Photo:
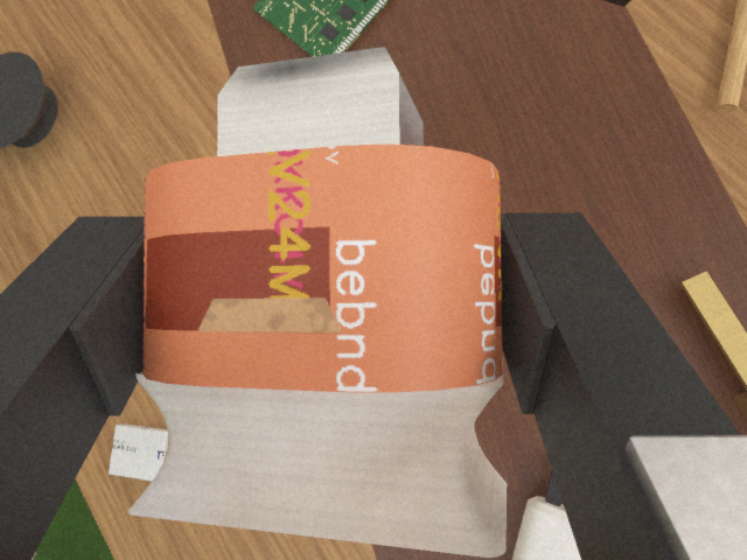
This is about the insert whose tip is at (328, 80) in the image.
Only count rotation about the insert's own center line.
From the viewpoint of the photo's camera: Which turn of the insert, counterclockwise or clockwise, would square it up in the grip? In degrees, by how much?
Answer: clockwise, 14.4°
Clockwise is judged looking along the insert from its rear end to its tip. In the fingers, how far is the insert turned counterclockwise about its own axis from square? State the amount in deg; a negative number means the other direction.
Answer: +14.4
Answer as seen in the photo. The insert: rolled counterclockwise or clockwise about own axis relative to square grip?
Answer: counterclockwise
